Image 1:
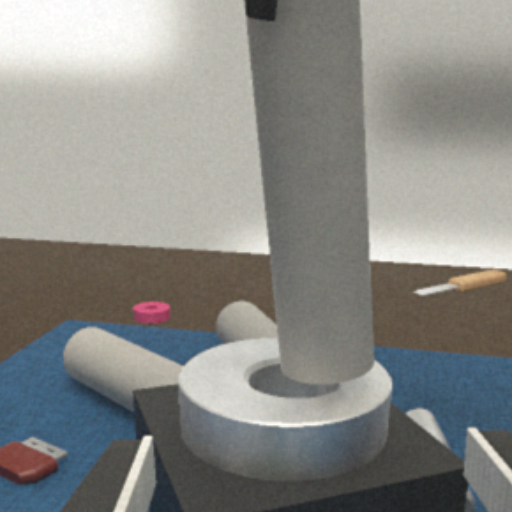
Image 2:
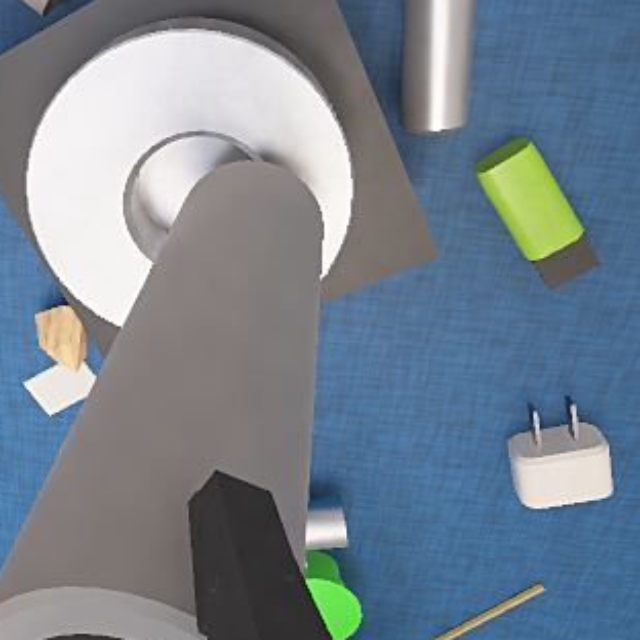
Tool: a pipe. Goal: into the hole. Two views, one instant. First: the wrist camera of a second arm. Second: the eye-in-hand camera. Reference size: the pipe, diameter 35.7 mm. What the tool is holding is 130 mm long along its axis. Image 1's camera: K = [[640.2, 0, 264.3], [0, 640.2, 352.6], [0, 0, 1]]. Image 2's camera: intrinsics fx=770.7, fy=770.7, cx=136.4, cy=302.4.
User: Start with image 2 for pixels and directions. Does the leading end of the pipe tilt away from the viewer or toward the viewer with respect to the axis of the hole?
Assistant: Toward
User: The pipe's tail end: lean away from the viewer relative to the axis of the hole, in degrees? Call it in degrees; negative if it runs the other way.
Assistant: 2
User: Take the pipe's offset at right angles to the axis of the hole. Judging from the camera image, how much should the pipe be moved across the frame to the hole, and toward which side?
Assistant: 12.9 mm toward the left
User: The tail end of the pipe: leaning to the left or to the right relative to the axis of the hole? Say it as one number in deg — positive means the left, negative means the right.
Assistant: 6
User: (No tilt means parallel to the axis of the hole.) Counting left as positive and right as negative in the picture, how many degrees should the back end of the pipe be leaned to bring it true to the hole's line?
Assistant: -6°
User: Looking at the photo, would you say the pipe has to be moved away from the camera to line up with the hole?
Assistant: No
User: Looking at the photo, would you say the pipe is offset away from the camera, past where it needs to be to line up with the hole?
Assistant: Yes
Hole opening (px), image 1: [293, 376]
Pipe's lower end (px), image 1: [327, 363]
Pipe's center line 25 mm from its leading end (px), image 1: [322, 302]
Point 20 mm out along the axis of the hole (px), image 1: [295, 328]
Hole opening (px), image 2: [199, 207]
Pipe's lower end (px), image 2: [250, 229]
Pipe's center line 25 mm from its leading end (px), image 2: [238, 274]
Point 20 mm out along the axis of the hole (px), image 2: [195, 237]
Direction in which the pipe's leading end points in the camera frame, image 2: [0.23, -0.47, 0.85]
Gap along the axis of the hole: 0.73 cm
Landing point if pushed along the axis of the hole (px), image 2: [249, 219]
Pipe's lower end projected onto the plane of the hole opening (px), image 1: [326, 381]
